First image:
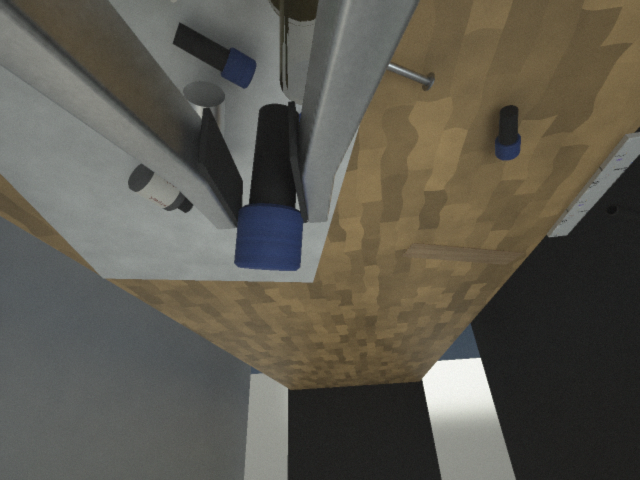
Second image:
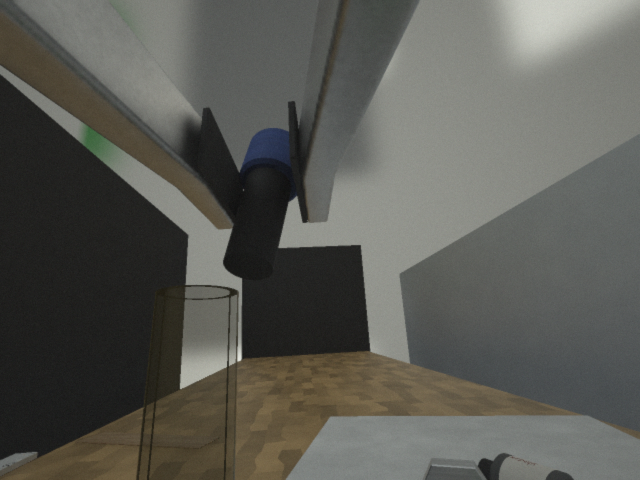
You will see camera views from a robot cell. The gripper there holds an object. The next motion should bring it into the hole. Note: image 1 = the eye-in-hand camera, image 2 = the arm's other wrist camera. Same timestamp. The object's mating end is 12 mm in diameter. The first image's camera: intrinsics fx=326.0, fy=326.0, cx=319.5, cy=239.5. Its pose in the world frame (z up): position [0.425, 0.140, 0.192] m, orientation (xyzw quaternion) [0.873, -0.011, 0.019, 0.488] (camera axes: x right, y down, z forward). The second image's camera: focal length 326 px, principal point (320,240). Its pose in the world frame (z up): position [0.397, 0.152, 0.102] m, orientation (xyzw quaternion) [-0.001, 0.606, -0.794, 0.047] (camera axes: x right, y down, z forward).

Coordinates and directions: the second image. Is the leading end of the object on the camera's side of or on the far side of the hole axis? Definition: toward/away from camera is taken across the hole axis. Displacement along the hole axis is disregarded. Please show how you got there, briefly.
The second image: tip at (248,266), hole at (198,293)
The first image: tip at (279,114), hole at (308,82)
Let g be the gap along the axis, d the offset away from the second image's camera, and s the offset to the right in the second image
s ≈ 9.8 mm
In the second image it looks 5.7 mm out along the axis: 0.98 g - 0.19 d + 0.01 s = 5.7
In the first image it looks 7.6 mm out along the axis: 0.6 g + 0.76 d + 0.26 s = 7.6
Solving: g = 6.1 mm, d = 1.9 mm
Answer: far side

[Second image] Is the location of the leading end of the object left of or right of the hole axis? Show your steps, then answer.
Tip at (248,266), hole at (198,293)
Gap along the axis ≈ 6.1 mm
Pushed straight in, it lands at (247,294)
Its miss has a component of 48.9 px right
Scale that way ≈ 5.02 px/mm
Offset = 48.9 / 5.02 = 9.7 mm
Answer: right

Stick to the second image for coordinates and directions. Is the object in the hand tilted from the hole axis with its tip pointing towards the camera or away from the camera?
towards

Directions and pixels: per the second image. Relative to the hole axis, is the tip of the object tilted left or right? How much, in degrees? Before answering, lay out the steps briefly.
Tip at (248,266)
30 mm back along its center line: (271,177)
If it were straight, that would be at (249,151)
The difference has a component of 25.2 px right
At about 3.83 px/mm, that's 25.2 / 3.83 = 6.6 mm
Its rear end leans asin(6.6 / 30) = 13° that way, so its tip points left
Answer: 13° left
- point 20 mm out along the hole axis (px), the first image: (312,137)
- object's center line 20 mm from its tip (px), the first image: (273,185)
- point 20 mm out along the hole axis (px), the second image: (204,203)
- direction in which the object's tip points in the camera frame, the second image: [-0.08, 0.78, -0.62]
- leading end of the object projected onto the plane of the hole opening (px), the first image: (279,99)
